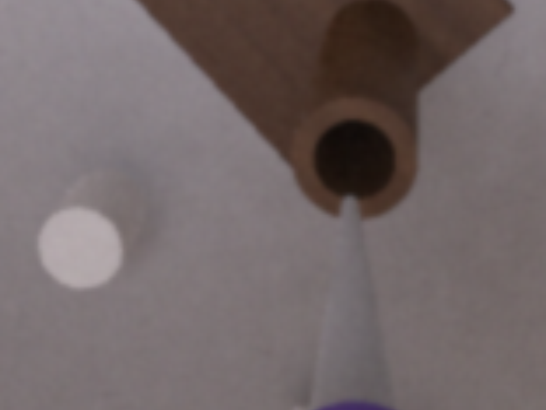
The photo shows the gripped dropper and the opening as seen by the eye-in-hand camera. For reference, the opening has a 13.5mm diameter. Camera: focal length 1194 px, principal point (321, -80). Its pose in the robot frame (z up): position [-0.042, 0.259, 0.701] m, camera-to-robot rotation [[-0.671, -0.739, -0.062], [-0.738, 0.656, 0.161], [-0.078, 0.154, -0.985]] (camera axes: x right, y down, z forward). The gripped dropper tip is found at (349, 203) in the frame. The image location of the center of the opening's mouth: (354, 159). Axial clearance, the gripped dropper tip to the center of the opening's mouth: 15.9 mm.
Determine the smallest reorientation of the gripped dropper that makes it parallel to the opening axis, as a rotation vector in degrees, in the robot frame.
[2, 8, 0]

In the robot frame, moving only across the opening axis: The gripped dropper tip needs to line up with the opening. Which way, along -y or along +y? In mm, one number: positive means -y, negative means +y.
0.5

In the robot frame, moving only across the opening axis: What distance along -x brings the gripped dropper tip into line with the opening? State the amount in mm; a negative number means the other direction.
-0.7

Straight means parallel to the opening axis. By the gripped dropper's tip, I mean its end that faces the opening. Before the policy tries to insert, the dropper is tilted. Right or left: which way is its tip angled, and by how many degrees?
Left, 5 degrees

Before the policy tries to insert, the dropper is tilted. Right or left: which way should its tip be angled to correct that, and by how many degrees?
Right, 5 degrees

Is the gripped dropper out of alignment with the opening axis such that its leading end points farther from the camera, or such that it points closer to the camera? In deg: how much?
Closer, 7°
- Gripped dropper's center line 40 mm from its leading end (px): (353, 380)
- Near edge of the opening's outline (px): (360, 119)
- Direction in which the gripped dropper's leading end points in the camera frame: [0.01, -0.28, 0.96]
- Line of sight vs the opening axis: 20°
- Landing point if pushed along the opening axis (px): (355, 164)
